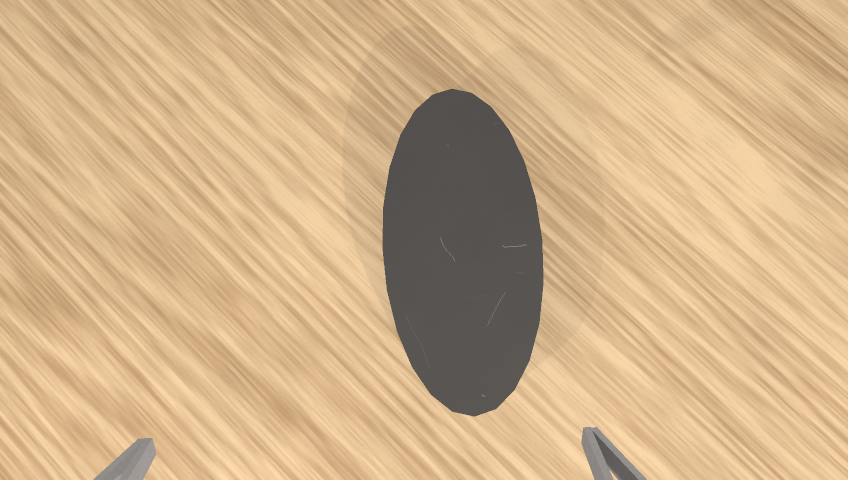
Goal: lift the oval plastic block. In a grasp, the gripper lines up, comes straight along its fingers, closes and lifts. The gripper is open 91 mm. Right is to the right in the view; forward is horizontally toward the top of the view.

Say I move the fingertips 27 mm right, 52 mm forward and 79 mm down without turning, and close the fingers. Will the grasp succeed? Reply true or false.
true

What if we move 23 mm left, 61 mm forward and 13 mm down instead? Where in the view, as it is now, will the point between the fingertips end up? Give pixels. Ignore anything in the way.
(289, 183)
